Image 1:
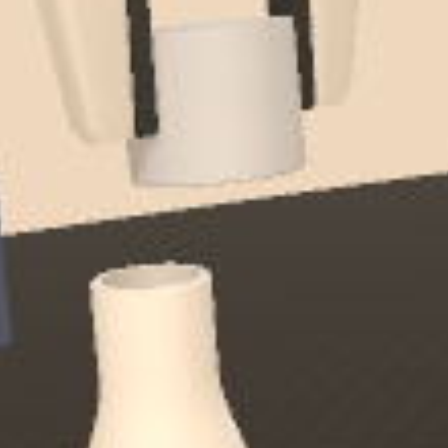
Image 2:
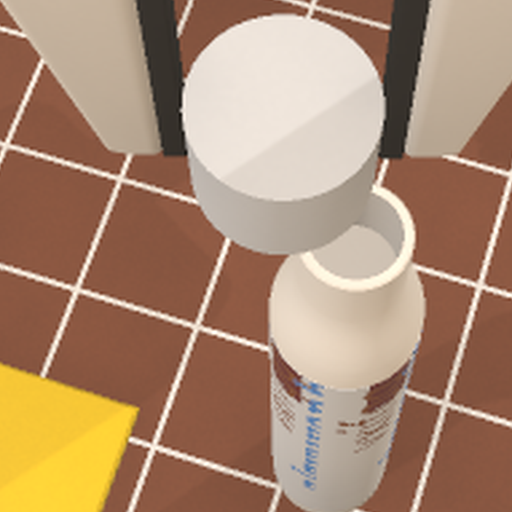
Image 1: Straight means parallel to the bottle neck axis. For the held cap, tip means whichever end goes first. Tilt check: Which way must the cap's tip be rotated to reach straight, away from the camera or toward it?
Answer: The tip must be rotated 2° away from the camera.
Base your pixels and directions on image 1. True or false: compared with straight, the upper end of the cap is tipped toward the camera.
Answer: False
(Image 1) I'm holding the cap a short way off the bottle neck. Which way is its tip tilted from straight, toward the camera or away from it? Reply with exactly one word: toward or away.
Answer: toward
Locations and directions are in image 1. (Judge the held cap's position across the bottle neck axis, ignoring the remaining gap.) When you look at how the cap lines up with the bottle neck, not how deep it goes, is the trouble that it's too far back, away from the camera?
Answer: Yes
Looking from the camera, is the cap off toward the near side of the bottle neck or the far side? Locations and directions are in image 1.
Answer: Far side
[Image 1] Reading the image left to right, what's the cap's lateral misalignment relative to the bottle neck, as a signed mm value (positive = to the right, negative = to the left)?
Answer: +8.2 mm
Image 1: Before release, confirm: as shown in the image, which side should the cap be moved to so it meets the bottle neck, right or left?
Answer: Left
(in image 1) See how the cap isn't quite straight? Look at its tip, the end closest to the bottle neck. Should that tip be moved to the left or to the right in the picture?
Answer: Left
